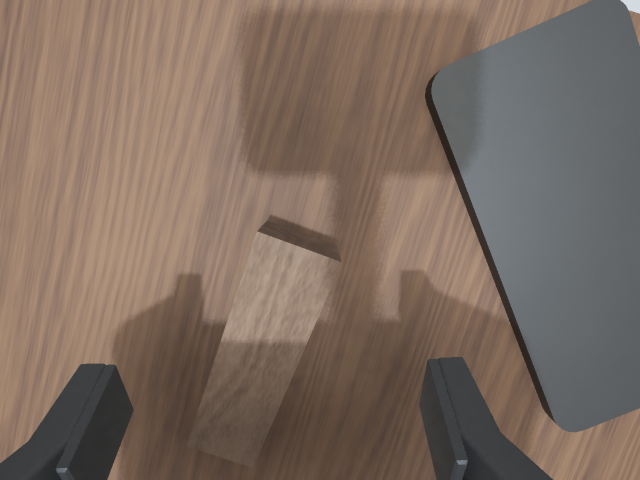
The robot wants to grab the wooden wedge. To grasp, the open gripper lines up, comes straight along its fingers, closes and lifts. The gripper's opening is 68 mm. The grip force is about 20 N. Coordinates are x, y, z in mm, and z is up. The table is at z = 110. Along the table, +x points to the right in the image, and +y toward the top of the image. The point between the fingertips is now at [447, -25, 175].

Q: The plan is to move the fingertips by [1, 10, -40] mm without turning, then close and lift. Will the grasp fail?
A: Yes.

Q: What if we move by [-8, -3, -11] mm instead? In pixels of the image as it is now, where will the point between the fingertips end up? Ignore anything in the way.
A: [248, 374]

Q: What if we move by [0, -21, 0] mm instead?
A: [276, 466]
